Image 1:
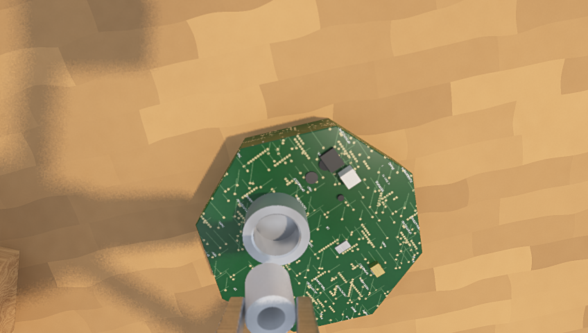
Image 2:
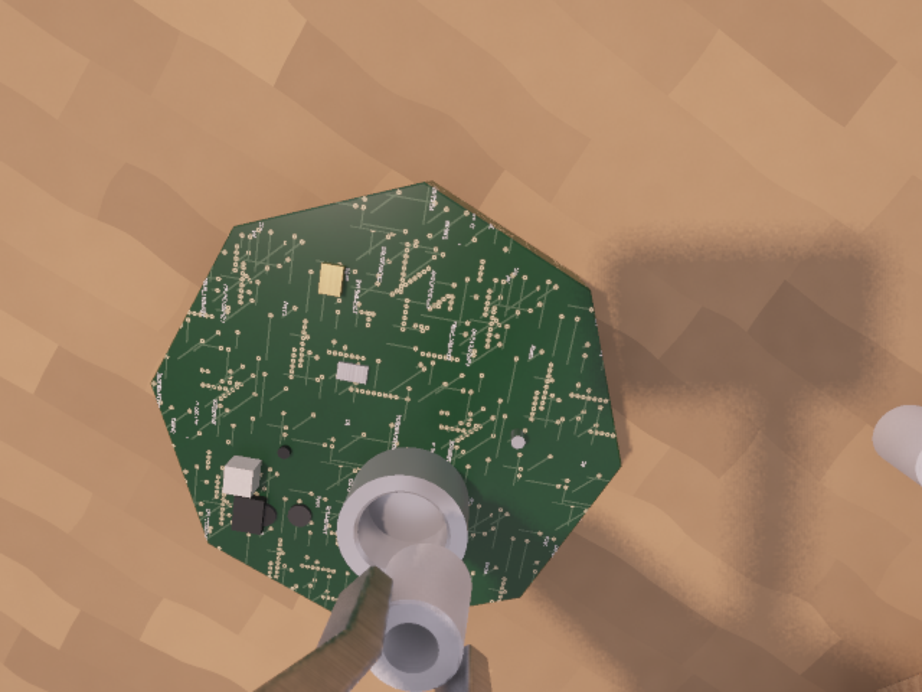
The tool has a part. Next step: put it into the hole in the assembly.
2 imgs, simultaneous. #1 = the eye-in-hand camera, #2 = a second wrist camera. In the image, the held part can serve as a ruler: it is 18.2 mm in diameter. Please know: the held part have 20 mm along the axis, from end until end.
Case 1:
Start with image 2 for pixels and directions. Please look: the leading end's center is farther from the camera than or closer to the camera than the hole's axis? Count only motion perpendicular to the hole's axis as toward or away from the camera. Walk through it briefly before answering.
Image 2: leading end at [427, 584], hole at [401, 535]
Image 1: leading end at [267, 282], hole at [276, 236]
Let g be the gap along the axis, d the offset away from image 2's camera, and s the offset to the right in image 2
s ≈ 7.5 mm
In image 2 it looks 8.3 mm out along the axis: 0.53 g + 0.85 d - 0.04 s = 8.3
In image 1 it looks 18.1 mm out along the axis: 0.49 g - 0.71 d + 0.51 s = 18.1
Solving: g = 23.0 mm, d = -4.2 mm
So: Closer
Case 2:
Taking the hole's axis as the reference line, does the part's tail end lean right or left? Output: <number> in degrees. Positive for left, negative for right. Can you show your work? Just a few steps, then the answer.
Leading end at [427, 584]
20 mm back along its center line: [410, 647]
If it were straight, that would be at [417, 654]
The difference has a component of 7.6 px left
At about 5.73 px/mm, that's 7.6 / 5.73 = 1.3 mm
Its tail end leans asin(1.3 / 20) = 4° that way, so its leading end points right
So: +4
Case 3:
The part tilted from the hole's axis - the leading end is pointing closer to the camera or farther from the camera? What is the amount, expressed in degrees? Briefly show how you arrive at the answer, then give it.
Leading end at [427, 584]
20 mm back along its center line: [410, 647]
If it were straight, that would be at [417, 654]
The difference has a component of 4.7 px closer to the camera
At about 4.84 px/mm, that's 4.7 / 4.84 = 1.0 mm
Its tail end leans asin(1.0 / 20) = 3° that way, so its leading end points farther from the camera
So: Farther, 3 deg
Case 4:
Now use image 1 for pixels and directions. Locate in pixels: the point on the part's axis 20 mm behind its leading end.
[271, 318]
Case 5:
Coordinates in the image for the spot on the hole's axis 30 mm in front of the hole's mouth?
[276, 275]
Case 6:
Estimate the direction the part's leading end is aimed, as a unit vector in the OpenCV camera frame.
[-0.14, -0.29, 0.95]
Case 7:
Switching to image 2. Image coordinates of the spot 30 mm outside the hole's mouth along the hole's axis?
[382, 617]
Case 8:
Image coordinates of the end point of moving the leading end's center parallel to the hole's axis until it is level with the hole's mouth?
[435, 525]
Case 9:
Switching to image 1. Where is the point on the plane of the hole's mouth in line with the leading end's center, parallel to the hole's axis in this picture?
[268, 251]
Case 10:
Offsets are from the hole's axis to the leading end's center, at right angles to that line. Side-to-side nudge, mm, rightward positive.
3.4 mm
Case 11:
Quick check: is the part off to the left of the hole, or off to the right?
It's off to the left.
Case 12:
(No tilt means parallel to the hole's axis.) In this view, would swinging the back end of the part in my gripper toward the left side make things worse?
No
